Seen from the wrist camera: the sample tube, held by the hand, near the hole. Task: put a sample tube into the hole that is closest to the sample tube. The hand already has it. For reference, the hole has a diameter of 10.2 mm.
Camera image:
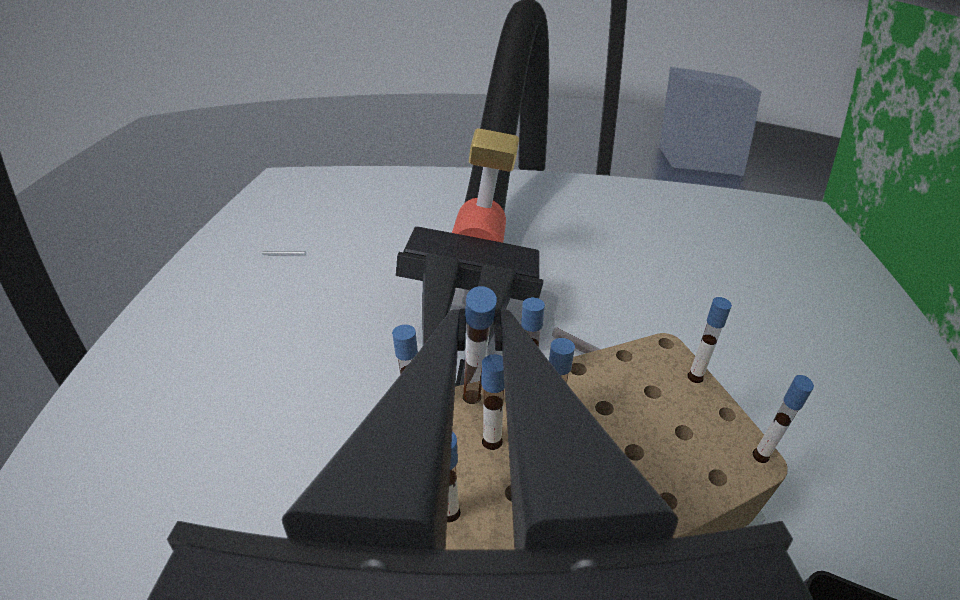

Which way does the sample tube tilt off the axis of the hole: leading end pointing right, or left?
left

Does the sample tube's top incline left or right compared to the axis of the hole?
right

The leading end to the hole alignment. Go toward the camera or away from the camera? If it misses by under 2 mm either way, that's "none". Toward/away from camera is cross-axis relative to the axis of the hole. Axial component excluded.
away

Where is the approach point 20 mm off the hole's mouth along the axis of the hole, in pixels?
(471, 370)

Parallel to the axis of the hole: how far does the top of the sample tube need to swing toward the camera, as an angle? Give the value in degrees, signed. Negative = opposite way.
-22

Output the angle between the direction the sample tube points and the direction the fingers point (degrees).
53 degrees

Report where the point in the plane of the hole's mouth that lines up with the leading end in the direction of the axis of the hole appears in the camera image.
(471, 401)

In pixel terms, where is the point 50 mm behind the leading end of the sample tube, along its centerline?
(475, 355)

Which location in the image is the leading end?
(471, 395)

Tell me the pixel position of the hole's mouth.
(472, 396)

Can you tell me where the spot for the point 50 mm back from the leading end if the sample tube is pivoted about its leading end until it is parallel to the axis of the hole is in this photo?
(470, 320)

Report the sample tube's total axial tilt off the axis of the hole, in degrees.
23 degrees

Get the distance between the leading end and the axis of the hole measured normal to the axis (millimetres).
3.0 mm
